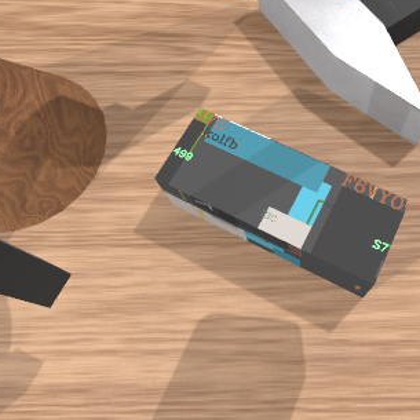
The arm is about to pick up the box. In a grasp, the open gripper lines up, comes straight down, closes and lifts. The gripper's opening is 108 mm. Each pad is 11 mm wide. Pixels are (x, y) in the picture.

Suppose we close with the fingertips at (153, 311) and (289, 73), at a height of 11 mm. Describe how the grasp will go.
It's held firmly, and lifts cleanly.
